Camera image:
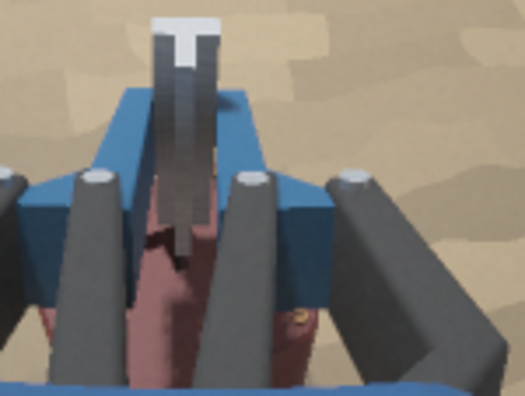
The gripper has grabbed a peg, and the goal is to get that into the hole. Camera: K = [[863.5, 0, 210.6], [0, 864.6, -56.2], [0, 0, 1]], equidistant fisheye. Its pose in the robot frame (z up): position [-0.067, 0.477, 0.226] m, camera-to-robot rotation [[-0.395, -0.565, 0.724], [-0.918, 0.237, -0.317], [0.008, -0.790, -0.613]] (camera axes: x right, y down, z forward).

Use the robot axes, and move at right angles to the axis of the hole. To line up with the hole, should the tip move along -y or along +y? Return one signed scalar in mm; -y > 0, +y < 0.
-2.3

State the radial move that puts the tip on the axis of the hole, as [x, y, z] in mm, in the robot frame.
[0.7, 2.3, 0.0]

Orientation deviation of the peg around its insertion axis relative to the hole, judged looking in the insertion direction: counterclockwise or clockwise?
clockwise

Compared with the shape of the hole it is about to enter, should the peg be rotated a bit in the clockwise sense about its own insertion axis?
No

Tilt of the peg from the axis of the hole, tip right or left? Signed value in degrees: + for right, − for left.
-1

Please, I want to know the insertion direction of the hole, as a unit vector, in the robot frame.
[0.00, 0.00, -1.00]

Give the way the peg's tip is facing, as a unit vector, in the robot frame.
[0.03, 0.01, -1.00]

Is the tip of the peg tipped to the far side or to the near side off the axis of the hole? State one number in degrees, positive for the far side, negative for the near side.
1

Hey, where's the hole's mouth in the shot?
(173, 249)

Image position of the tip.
(183, 232)

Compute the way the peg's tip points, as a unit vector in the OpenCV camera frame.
[-0.03, 0.78, 0.63]

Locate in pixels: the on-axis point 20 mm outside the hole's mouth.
(171, 201)

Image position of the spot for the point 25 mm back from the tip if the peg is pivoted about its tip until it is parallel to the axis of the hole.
(181, 167)

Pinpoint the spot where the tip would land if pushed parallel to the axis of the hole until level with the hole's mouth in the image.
(183, 248)
